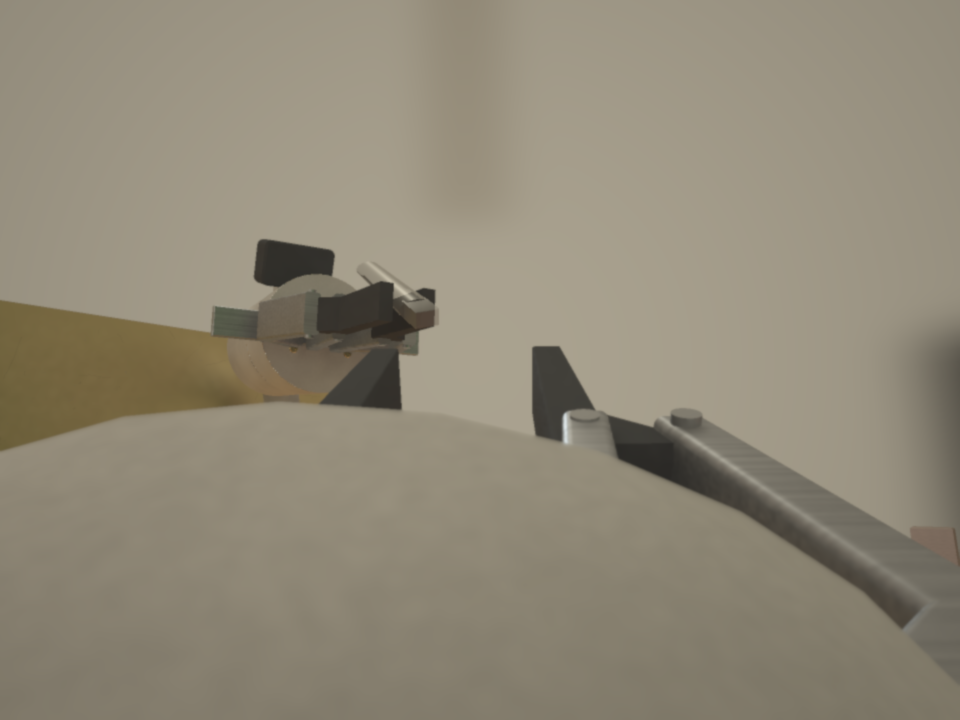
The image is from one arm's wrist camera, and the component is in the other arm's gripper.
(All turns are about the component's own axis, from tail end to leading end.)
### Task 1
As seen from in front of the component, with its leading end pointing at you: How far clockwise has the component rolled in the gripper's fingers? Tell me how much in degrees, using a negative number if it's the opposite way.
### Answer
-16
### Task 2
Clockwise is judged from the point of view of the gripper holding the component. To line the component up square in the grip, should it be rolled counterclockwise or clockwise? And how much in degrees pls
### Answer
counterclockwise, 16°
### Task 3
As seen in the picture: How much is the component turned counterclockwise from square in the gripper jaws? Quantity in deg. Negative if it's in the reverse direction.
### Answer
16
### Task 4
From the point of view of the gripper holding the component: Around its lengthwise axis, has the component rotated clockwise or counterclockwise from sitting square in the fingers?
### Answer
clockwise
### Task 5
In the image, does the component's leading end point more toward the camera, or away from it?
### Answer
toward
